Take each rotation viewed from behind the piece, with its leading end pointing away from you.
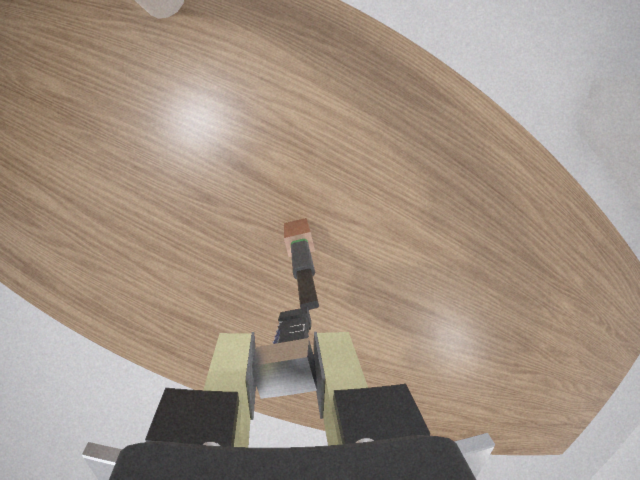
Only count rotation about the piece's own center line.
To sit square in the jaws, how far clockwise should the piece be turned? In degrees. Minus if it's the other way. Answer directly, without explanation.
14

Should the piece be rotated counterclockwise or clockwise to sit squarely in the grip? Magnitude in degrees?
clockwise, 14°
